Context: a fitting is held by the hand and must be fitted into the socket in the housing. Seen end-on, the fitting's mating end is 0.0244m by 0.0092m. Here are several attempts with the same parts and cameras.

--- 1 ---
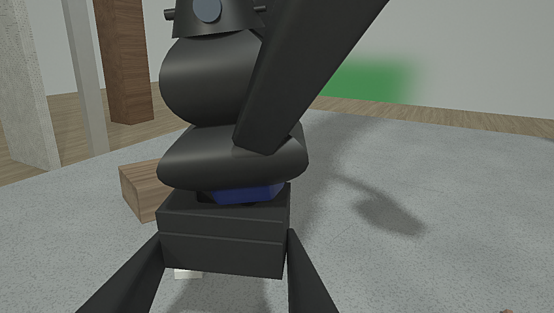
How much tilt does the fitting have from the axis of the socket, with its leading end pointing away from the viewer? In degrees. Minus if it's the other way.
-4

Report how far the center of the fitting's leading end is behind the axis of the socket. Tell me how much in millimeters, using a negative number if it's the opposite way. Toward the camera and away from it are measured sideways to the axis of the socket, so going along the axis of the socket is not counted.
-5.4

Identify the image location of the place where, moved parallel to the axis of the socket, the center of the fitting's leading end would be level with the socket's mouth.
[246, 202]

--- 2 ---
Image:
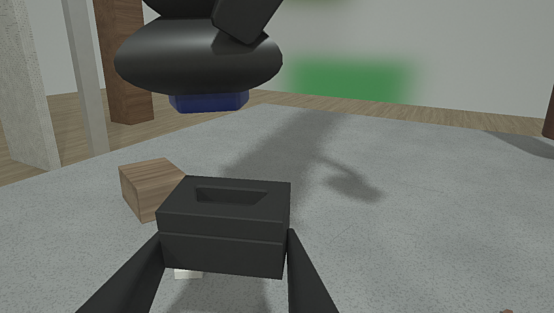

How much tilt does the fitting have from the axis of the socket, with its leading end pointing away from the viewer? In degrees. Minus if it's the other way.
3

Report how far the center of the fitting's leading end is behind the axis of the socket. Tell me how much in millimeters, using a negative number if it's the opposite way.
3.2

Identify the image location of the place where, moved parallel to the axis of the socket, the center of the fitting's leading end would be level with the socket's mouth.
[216, 191]

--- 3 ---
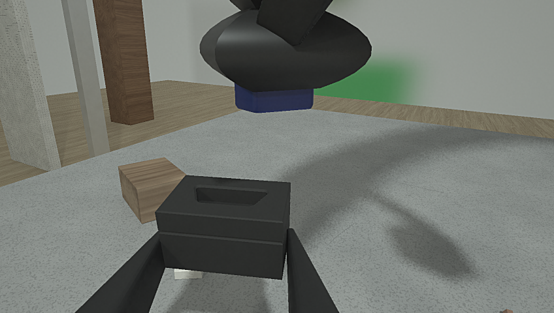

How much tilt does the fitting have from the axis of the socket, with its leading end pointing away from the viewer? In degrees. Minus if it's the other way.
-4

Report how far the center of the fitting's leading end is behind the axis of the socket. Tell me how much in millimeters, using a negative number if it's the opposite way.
-2.1

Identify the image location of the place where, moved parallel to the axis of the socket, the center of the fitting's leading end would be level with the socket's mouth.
[278, 196]

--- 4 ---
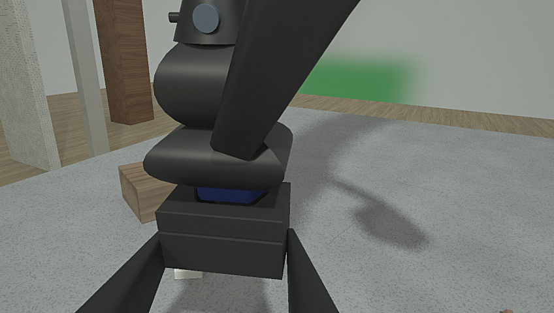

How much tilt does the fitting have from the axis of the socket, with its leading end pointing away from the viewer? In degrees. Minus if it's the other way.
0

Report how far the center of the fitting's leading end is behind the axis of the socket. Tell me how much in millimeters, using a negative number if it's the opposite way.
0.2

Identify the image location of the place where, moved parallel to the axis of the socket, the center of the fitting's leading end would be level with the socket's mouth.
[228, 194]
